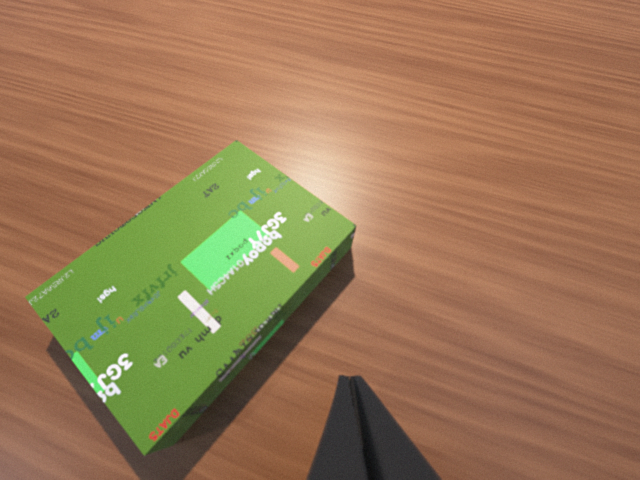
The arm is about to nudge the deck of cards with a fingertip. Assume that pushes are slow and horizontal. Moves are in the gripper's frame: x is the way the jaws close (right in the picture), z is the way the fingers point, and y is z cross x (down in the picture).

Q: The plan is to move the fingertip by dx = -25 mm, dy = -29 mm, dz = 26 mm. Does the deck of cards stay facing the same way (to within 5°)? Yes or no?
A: No
